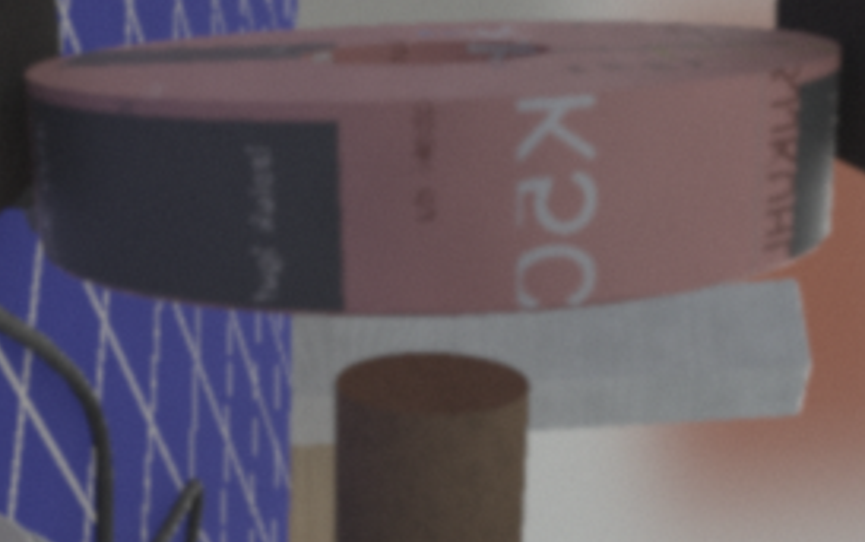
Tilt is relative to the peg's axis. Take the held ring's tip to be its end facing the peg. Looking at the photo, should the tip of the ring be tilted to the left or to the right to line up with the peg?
To the left.
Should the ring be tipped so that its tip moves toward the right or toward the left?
Its tip should move toward the left.
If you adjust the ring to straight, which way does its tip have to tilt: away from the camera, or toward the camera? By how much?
Away from the camera, 3 degrees
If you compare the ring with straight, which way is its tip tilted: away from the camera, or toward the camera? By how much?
Toward the camera, 3 degrees
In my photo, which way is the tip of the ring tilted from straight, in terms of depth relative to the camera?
Toward the camera
